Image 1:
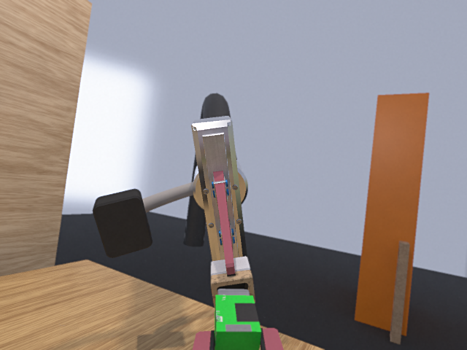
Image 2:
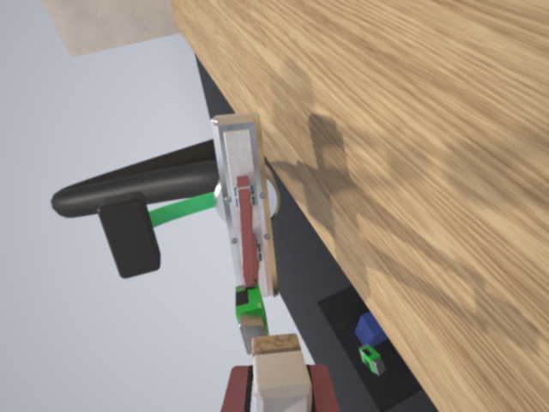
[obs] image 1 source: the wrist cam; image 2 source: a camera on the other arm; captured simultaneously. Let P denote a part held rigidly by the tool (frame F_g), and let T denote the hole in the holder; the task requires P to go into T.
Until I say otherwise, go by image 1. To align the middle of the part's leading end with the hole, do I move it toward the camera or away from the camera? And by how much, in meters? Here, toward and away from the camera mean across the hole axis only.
0.0066 m away

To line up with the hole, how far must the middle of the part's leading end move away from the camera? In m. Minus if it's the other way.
0.0066

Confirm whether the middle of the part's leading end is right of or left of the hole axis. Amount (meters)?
0.0006 m left

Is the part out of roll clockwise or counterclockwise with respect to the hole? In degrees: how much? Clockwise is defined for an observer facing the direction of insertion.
10.9 degrees clockwise

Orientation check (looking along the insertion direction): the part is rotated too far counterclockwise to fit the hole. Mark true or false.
False
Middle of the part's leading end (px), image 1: (232, 297)
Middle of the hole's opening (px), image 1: (233, 293)
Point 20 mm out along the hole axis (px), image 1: (236, 321)
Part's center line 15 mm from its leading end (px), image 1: (235, 320)
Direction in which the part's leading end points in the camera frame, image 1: [-0.07, -0.19, 0.98]
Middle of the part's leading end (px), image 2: (254, 338)
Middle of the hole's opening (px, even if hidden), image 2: (275, 360)
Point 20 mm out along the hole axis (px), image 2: (269, 325)
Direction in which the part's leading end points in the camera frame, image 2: [0.12, 0.27, -0.96]
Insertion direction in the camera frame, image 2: [0.12, 0.27, -0.96]
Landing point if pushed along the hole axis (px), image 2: (256, 361)
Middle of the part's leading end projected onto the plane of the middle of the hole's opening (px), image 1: (230, 282)
